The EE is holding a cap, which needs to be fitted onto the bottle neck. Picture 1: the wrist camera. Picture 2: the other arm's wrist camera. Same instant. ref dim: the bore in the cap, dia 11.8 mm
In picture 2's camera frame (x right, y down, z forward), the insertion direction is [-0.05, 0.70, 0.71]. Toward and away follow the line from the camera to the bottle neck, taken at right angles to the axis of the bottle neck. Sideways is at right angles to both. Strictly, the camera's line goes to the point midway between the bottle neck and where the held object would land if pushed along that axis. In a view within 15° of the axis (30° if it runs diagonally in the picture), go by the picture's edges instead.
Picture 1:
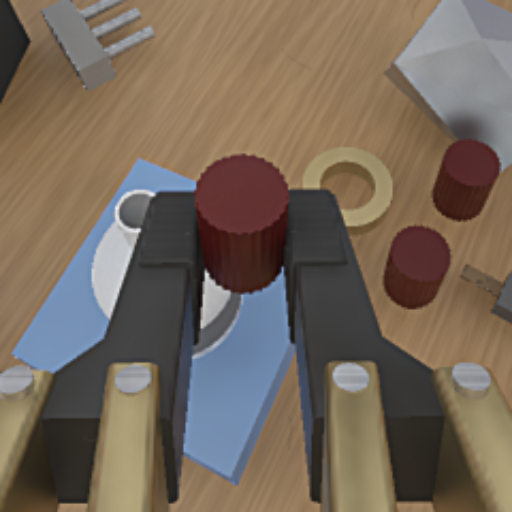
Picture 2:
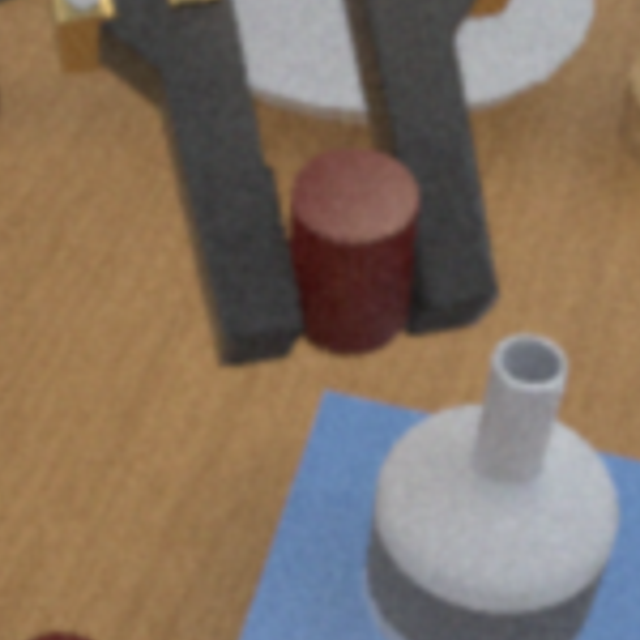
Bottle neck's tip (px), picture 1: [138, 210]
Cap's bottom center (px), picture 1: [243, 255]
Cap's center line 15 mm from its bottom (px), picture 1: [242, 216]
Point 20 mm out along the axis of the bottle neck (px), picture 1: [115, 163]
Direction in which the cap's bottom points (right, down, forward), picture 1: [0.03, 0.64, 0.77]
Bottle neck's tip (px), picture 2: [530, 361]
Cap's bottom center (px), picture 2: [348, 310]
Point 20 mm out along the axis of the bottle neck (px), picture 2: [554, 253]
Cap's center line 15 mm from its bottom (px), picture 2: [351, 236]
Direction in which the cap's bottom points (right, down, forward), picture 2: [-0.01, 0.63, 0.77]
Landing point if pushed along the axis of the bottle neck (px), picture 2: [347, 319]
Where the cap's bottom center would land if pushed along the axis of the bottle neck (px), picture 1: [244, 259]
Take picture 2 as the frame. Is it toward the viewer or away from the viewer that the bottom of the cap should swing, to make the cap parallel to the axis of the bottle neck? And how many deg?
6° toward
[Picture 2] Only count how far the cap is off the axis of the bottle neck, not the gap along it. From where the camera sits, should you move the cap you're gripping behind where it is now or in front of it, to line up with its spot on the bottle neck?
In front
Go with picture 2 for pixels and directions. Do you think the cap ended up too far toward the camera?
No
